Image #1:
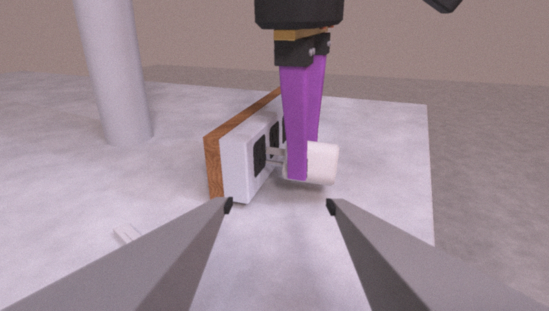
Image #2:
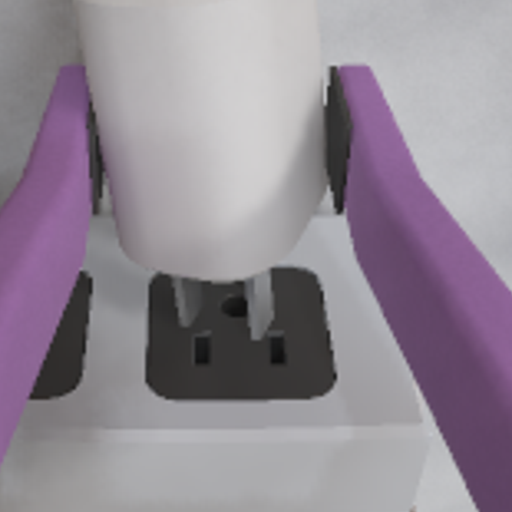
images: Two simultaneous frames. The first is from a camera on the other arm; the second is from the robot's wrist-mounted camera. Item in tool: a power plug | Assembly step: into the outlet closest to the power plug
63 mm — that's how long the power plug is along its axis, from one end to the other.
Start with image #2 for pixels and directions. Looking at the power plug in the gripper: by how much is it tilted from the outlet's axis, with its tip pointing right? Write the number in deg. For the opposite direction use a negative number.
8
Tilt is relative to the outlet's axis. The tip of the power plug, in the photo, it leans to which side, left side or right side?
right
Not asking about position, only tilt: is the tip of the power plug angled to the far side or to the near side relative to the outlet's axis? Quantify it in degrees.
Near side, 4 degrees
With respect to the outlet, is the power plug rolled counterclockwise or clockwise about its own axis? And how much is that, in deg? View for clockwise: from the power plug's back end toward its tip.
Clockwise, 25 degrees
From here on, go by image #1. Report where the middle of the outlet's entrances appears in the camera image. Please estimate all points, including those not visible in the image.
(260, 155)
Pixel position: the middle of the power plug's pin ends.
(266, 155)
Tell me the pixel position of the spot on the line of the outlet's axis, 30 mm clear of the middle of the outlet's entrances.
(291, 159)
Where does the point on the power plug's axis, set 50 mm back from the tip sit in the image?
(321, 163)
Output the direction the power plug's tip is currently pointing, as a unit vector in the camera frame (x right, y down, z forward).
[-0.98, -0.14, 0.15]
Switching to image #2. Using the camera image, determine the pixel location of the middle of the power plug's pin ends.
(239, 304)
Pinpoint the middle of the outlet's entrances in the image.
(238, 327)
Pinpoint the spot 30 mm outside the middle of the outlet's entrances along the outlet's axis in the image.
(244, 188)
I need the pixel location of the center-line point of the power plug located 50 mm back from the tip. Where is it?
(204, 30)
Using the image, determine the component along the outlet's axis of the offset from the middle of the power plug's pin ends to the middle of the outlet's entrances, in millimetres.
6.2 mm
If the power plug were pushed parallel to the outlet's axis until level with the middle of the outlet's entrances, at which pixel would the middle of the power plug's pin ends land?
(237, 330)
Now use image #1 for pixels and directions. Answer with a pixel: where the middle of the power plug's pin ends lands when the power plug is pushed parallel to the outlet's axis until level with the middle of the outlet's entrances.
(260, 154)
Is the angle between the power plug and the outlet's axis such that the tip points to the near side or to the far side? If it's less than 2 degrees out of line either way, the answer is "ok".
Near side
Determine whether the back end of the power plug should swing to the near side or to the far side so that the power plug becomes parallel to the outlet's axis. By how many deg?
Near side, 8 degrees
